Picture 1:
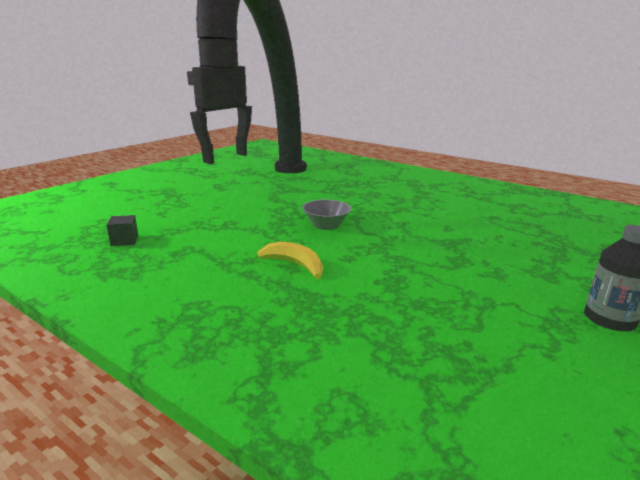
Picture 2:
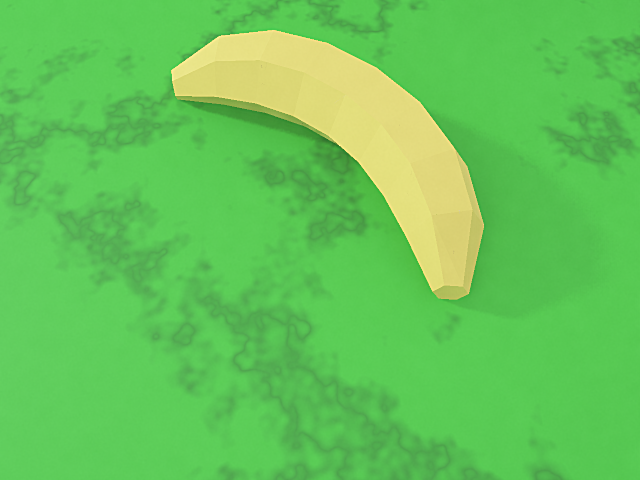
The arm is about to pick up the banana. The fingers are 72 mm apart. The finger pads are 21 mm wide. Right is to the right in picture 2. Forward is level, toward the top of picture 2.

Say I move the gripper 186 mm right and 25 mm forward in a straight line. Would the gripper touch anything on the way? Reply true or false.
false
